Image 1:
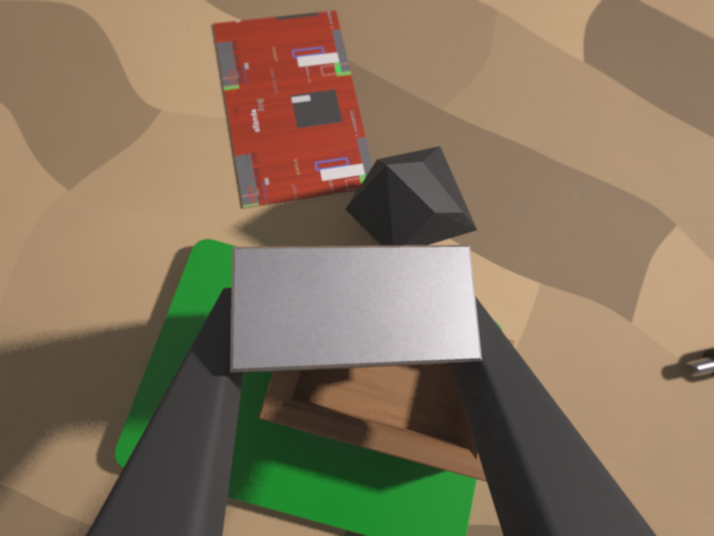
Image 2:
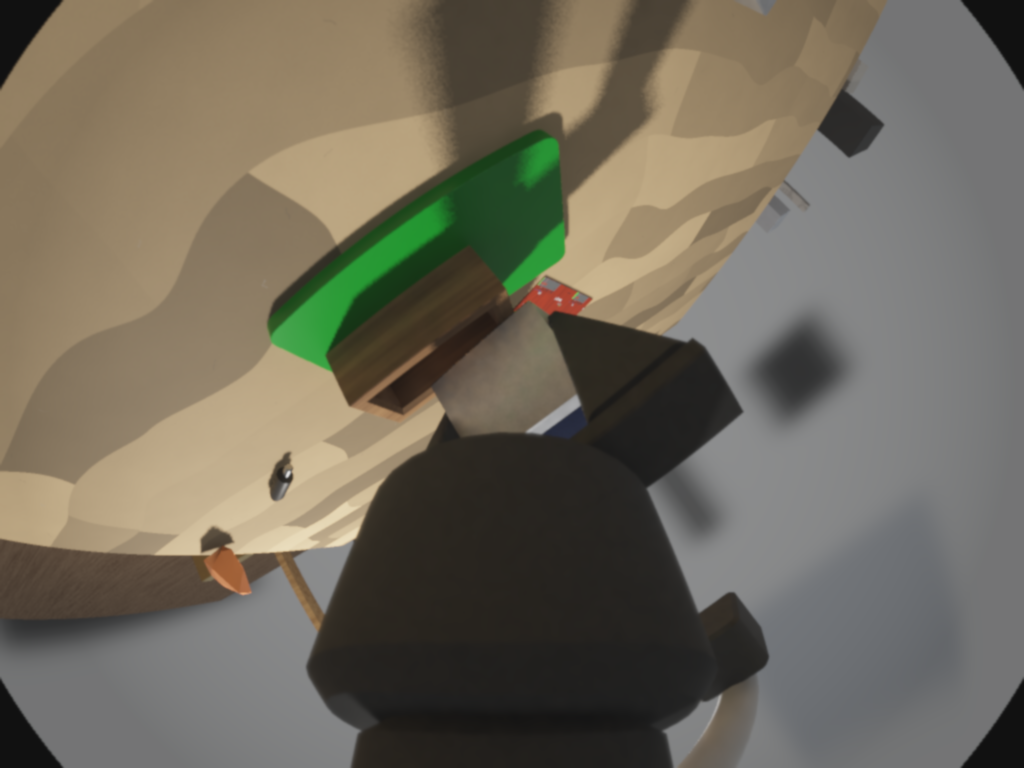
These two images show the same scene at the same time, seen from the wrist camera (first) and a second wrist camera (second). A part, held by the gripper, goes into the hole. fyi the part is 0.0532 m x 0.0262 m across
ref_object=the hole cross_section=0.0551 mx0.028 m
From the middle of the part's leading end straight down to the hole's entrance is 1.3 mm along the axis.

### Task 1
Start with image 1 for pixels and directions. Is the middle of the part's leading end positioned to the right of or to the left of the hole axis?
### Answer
left
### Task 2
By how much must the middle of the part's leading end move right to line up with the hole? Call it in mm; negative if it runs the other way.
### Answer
15.5
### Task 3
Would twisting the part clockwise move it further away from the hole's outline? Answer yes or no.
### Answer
No
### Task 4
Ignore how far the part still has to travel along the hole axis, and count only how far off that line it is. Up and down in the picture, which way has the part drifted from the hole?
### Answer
Up
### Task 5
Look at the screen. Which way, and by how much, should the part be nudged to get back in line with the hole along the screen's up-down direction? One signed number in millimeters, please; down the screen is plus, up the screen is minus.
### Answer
+15.8 mm
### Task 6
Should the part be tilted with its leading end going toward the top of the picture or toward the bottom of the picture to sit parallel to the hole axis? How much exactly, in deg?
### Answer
0°
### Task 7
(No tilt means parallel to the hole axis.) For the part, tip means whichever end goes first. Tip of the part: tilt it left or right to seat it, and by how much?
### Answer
Right by 2°
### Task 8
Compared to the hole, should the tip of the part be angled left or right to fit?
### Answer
Right.
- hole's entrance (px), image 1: (392,377)
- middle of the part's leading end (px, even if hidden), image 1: (341,323)
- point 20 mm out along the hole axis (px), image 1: (405,378)
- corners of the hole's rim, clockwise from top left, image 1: (317,307), (489,356), (471,451), (289,400)
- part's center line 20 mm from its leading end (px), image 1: (348,315)
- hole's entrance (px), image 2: (444,365)
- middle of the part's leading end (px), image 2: (491,348)
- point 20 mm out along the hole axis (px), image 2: (471,406)
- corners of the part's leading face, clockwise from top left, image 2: (432,384), (527,300), (548,315), (463,386)
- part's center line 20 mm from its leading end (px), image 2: (517,387)
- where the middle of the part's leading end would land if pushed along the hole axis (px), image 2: (489,346)
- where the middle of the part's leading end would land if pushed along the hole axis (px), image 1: (341,324)
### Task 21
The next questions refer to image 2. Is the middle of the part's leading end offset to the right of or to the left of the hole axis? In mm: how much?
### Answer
right, 19.6 mm
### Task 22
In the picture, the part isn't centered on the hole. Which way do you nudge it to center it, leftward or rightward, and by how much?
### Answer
Leftward, 19.6 mm
